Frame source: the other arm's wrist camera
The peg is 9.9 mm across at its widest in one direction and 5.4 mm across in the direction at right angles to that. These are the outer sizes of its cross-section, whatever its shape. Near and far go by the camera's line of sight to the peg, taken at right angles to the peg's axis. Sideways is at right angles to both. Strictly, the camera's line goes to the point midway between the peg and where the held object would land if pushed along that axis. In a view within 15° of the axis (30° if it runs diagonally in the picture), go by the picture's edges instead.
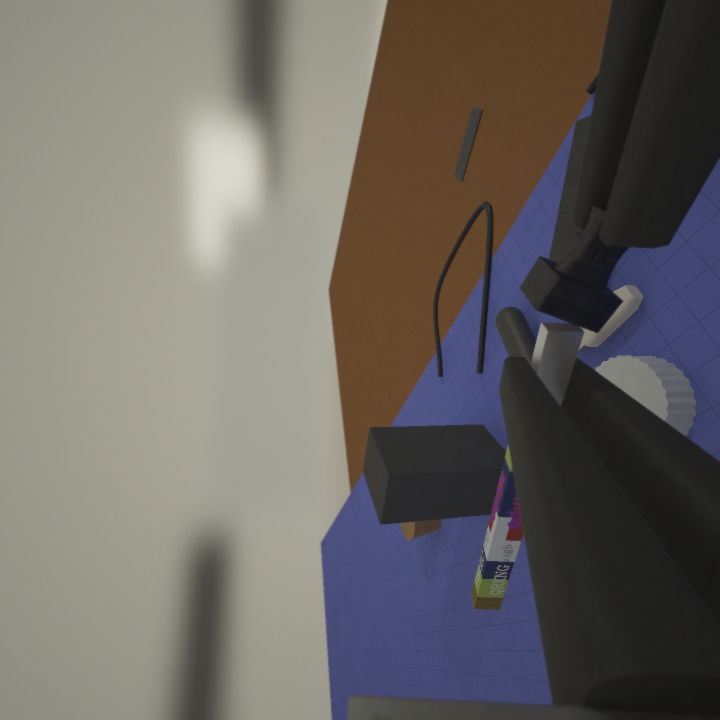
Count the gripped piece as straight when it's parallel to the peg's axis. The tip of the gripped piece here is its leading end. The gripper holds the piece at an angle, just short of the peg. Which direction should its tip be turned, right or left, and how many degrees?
Right, 19 degrees
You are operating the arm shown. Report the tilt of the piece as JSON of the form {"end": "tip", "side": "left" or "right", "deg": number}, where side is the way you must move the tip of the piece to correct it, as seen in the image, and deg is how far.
{"end": "tip", "side": "right", "deg": 19}
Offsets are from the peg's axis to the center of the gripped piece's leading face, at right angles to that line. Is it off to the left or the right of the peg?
left
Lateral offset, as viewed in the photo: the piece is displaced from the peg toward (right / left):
Left
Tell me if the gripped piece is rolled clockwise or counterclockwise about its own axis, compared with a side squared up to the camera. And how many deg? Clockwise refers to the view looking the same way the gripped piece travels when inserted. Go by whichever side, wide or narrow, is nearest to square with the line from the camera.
Counterclockwise, 31 deg
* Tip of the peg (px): (562, 327)
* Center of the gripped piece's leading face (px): (557, 309)
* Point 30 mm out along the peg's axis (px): (593, 215)
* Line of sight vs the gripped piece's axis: 76 deg
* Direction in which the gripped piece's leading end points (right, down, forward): [-0.34, 0.78, 0.52]
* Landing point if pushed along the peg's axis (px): (552, 325)
